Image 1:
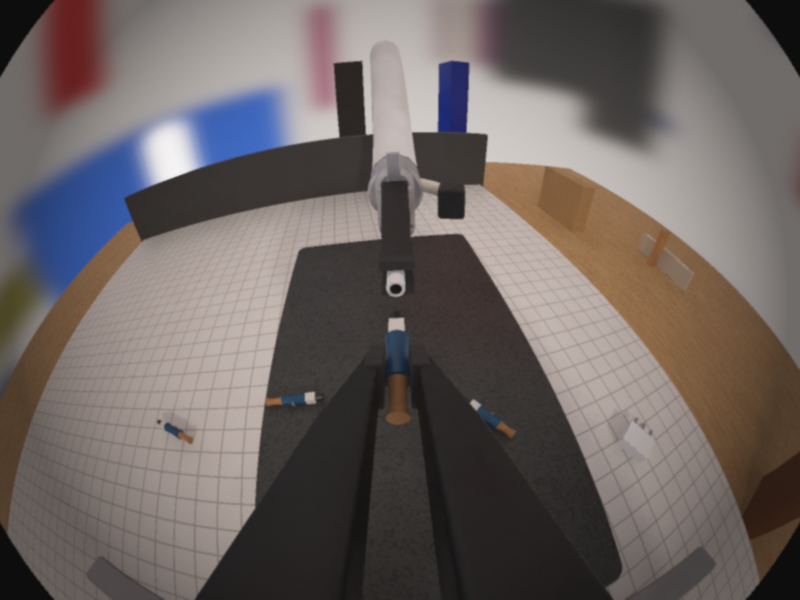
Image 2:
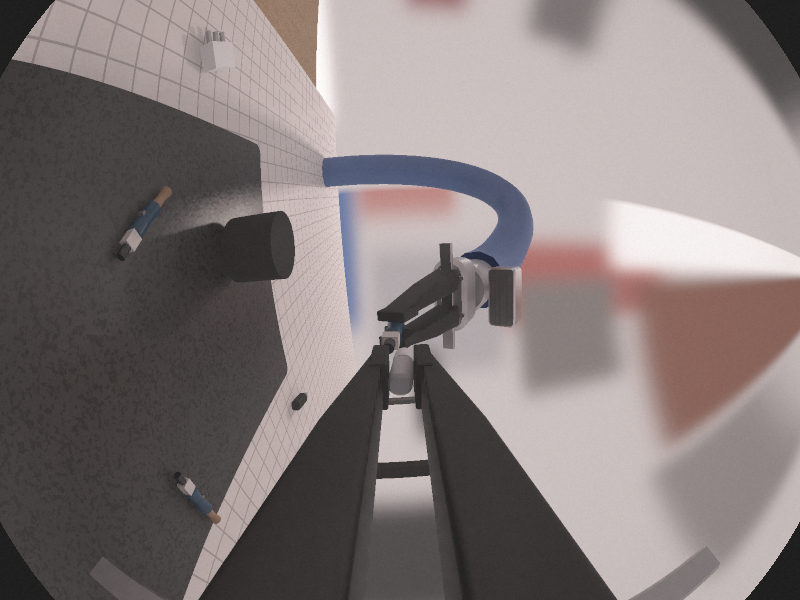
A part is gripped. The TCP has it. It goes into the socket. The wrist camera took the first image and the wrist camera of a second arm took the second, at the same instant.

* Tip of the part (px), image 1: x=396, y=315
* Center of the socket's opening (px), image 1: x=395, y=289
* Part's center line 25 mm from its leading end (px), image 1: x=397, y=351
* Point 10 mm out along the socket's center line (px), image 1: x=395, y=300
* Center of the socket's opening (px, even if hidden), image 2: x=404, y=356
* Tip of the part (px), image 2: x=388, y=348
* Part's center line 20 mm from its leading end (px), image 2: x=392, y=335
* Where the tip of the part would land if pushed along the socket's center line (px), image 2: x=385, y=356
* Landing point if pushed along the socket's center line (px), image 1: x=396, y=303
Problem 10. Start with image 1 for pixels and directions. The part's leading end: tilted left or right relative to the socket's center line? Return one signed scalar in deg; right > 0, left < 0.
0
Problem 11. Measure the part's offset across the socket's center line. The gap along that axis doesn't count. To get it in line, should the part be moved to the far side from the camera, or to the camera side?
To the camera side, 8.7 mm.
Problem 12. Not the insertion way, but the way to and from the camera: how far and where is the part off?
8.7 mm too far from the camera
